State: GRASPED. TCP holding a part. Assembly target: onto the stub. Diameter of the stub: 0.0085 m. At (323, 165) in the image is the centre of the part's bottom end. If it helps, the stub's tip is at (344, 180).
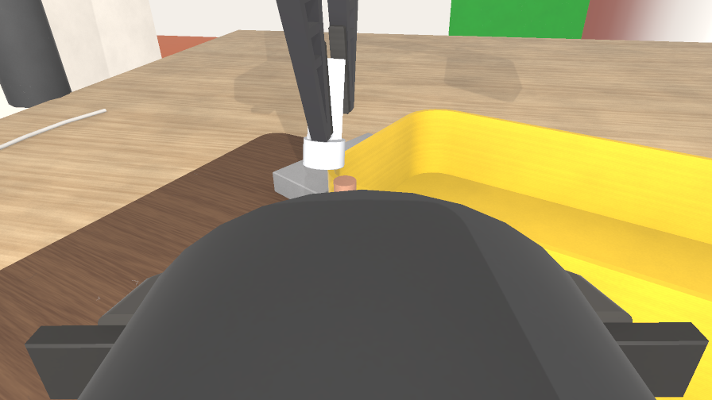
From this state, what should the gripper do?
Swing the part's top 5° to the left and 13° toward the viewer, pivoting on its leading end. Move the part 7.6 mm to the right and 3.8 mm toward the viewer. Then push it straight on.
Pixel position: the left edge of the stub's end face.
(333, 181)
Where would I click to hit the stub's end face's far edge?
(344, 175)
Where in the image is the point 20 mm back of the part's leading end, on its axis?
(325, 110)
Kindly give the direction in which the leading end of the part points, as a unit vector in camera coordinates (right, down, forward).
[-0.06, 0.96, 0.28]
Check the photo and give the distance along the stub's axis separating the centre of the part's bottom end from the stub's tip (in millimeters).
4.8 mm
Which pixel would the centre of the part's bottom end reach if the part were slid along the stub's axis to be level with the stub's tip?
(324, 176)
